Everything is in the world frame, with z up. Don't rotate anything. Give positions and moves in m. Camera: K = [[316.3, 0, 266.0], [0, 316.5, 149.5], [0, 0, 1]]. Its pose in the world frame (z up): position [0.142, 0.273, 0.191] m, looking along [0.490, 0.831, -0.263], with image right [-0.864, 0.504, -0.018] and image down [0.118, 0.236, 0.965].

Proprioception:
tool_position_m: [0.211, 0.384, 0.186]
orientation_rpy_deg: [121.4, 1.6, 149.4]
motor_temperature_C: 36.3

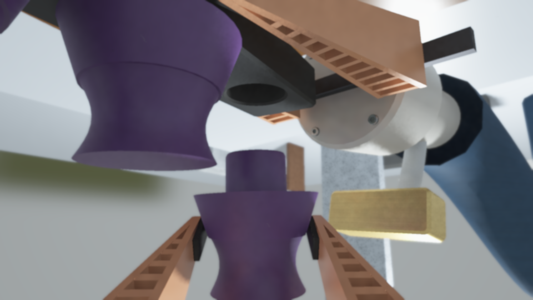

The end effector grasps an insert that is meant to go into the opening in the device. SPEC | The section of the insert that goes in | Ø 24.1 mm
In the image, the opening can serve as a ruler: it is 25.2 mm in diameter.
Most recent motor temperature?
36.3 C

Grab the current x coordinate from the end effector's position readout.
0.211

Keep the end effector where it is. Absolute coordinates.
[0.211, 0.384, 0.186]
